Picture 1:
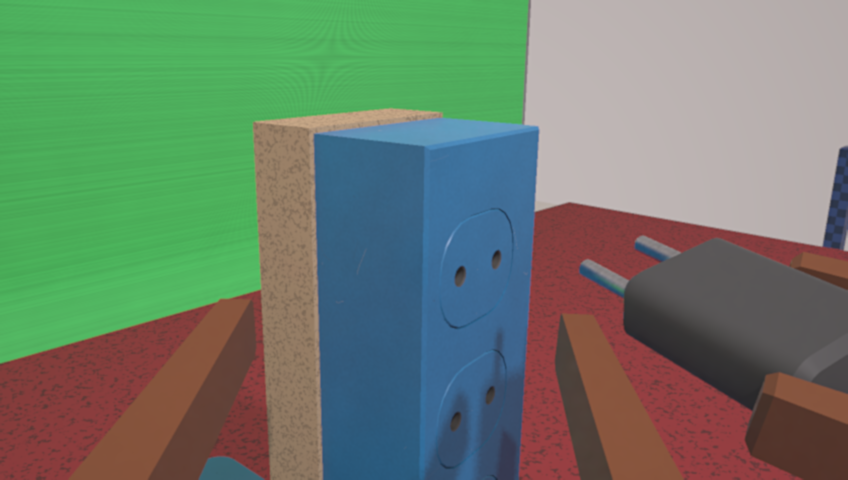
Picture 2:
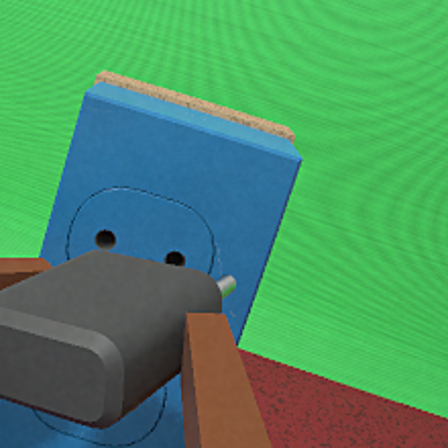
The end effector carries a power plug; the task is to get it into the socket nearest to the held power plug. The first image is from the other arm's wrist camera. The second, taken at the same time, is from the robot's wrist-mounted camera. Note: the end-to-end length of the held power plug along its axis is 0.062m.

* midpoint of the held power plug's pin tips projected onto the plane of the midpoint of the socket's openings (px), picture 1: (501, 234)
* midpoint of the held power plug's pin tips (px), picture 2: (189, 275)
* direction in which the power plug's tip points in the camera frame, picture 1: [-0.51, -0.35, 0.79]
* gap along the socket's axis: 33 mm
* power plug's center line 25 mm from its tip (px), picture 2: (136, 306)
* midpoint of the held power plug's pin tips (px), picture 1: (612, 254)
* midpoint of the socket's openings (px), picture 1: (479, 267)
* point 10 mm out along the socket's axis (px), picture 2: (137, 261)
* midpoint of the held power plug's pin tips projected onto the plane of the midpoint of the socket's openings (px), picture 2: (190, 239)

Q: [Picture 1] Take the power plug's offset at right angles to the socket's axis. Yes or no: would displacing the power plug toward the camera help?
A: Yes
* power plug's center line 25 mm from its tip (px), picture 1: (691, 294)

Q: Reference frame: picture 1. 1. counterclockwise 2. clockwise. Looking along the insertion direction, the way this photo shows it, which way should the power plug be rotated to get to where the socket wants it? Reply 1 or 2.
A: 2

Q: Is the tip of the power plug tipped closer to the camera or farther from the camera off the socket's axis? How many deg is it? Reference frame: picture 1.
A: 20° farther

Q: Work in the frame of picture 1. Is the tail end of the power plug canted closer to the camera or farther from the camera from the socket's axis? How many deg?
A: 20° closer
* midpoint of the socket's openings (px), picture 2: (140, 251)
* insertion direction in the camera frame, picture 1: [-0.81, -0.17, 0.56]

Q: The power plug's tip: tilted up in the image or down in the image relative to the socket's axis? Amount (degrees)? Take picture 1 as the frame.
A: 14° up

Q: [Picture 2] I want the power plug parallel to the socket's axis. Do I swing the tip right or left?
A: left

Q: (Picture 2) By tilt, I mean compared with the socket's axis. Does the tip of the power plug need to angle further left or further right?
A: Further left
